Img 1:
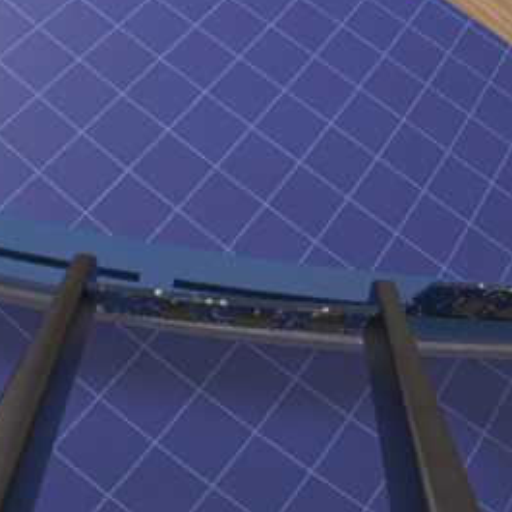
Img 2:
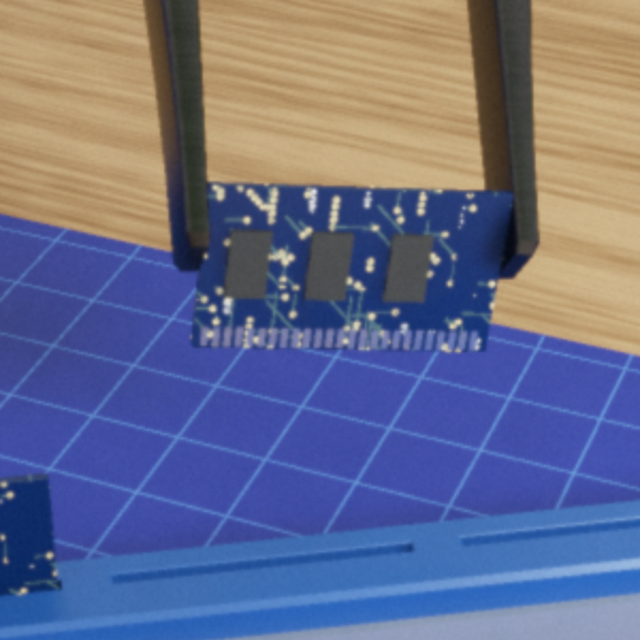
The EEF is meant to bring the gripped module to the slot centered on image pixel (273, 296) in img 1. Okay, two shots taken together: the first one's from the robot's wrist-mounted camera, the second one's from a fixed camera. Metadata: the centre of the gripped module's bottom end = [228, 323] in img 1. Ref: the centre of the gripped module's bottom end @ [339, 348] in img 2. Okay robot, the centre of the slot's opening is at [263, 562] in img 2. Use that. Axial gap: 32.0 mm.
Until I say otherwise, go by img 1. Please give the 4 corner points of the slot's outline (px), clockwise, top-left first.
[174, 278], [367, 302], [367, 310], [172, 287]

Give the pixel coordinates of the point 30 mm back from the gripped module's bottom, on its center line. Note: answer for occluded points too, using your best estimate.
[233, 301]

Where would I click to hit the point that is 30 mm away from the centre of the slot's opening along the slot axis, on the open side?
[303, 261]

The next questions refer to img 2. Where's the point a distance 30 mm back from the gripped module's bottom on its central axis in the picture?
[362, 188]

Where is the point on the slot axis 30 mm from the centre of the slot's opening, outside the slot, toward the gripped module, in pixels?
[262, 425]

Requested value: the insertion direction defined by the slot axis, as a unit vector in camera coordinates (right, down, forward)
[0.02, 0.81, 0.59]

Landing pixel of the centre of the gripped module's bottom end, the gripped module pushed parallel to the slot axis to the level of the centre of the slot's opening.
[336, 491]

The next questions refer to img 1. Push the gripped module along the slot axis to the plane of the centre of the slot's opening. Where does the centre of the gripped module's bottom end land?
[205, 352]

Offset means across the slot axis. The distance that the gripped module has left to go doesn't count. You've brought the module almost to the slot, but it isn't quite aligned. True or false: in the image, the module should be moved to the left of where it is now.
False

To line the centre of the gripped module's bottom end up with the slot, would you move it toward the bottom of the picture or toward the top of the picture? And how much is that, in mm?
Up, 15.8 mm

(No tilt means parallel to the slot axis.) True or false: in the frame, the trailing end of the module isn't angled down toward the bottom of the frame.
False

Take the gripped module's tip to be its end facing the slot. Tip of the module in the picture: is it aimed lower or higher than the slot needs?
higher

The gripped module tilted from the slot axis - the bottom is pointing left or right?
Right

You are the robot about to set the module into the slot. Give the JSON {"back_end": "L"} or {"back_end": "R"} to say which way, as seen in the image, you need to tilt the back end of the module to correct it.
{"back_end": "R"}

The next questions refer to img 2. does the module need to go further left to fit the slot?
yes

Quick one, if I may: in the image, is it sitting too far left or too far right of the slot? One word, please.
right

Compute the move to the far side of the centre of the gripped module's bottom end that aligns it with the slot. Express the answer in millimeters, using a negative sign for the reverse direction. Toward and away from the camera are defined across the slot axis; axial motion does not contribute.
-20.1
